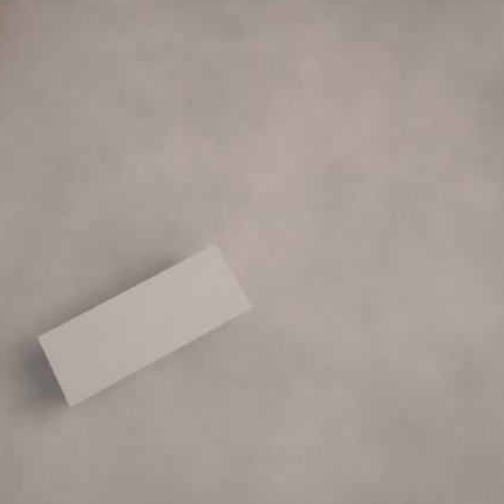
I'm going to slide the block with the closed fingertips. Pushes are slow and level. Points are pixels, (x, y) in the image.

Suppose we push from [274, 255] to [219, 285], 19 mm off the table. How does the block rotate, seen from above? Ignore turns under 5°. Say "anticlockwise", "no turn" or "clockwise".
no turn
